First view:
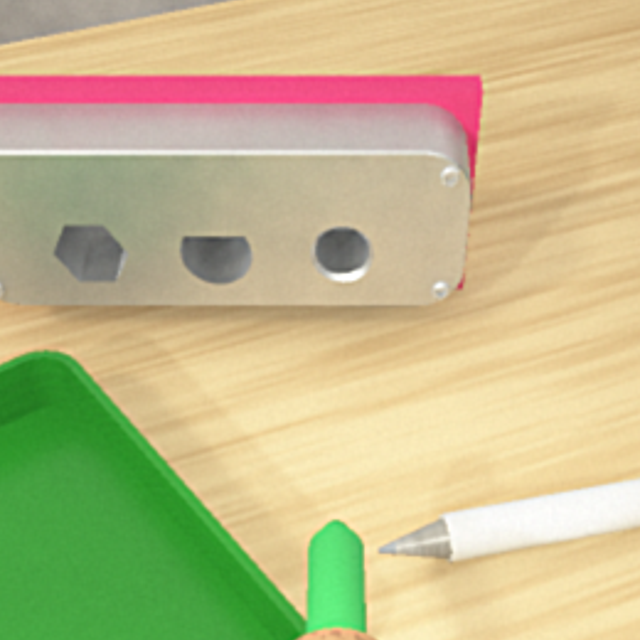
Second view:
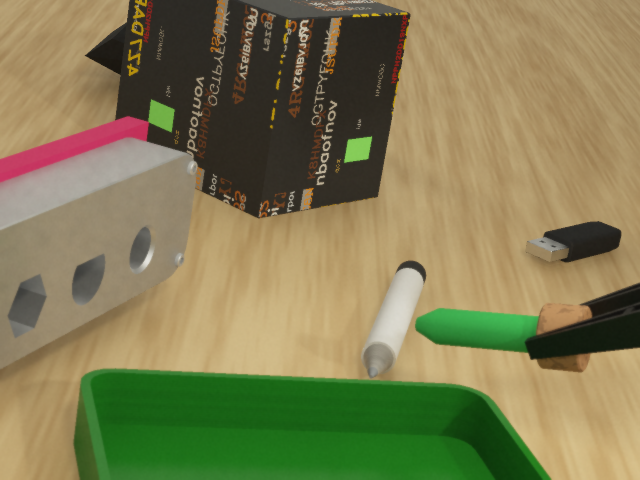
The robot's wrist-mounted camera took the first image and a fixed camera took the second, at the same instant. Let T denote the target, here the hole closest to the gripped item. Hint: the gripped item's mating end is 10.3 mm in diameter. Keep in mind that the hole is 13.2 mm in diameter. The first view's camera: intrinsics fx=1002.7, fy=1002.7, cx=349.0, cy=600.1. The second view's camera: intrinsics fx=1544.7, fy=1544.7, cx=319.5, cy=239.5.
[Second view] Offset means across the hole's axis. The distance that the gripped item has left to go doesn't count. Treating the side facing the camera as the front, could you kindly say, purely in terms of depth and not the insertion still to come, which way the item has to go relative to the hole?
Toward the back
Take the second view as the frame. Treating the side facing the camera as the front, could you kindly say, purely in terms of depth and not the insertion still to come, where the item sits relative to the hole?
In front of it
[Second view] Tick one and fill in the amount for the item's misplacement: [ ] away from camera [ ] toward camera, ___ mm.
Toward camera, 1.2 mm
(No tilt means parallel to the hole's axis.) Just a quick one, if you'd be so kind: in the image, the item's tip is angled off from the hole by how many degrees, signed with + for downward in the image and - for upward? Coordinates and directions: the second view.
+11.6°
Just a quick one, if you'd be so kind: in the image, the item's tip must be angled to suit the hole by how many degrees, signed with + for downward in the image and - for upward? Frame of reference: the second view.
-11.6°
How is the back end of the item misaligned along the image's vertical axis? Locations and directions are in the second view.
Tilted up
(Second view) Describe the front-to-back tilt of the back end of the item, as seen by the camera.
Leaning toward the camera
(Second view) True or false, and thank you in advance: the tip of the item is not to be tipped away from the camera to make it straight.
True
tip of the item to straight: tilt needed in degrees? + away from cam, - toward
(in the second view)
-3.5°
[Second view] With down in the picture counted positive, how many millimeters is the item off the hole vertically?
-3.0 mm
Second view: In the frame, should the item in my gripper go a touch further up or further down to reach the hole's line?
down
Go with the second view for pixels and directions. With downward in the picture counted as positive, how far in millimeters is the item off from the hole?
-3.0 mm
